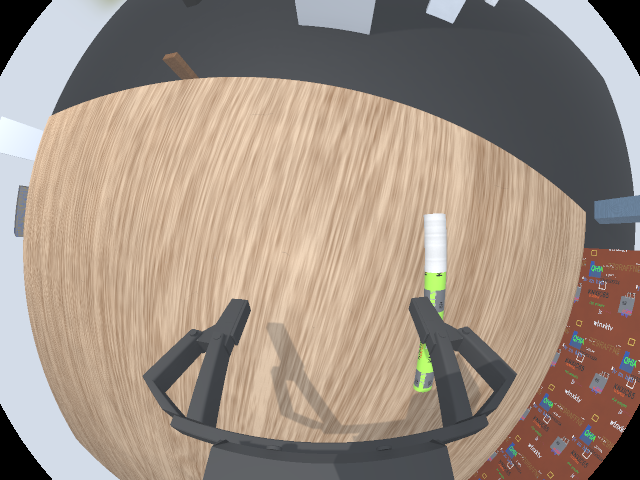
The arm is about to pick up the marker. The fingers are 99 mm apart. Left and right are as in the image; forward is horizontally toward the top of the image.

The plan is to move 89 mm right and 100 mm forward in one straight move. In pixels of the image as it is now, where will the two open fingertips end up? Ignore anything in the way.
(392, 144) and (507, 160)

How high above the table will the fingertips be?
27 mm

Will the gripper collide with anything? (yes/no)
no

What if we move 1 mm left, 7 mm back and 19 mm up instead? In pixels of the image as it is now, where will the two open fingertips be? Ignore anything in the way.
(237, 326) and (418, 325)

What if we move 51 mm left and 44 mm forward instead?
(181, 234) and (327, 231)

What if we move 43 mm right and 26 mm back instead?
(319, 346) and (461, 333)

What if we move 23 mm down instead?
(260, 295) and (398, 294)

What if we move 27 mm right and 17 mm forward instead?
(292, 280) and (449, 274)
